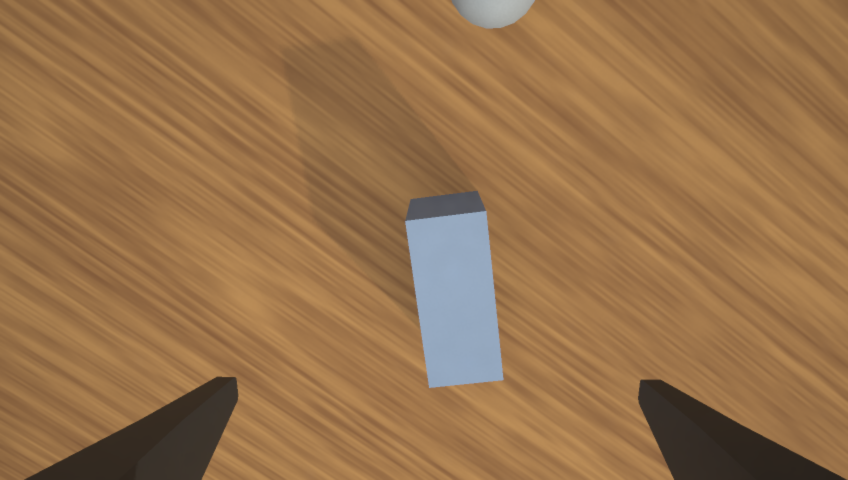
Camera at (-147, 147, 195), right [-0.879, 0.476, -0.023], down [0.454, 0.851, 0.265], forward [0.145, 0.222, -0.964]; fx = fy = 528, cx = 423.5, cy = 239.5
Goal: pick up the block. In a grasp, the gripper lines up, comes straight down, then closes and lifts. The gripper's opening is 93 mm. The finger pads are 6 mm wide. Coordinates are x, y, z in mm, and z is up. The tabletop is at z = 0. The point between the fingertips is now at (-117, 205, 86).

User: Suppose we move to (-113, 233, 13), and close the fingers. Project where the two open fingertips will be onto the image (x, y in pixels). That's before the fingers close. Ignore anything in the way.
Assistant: (339, 346) and (585, 348)

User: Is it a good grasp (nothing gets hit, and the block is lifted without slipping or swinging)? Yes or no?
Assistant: Yes
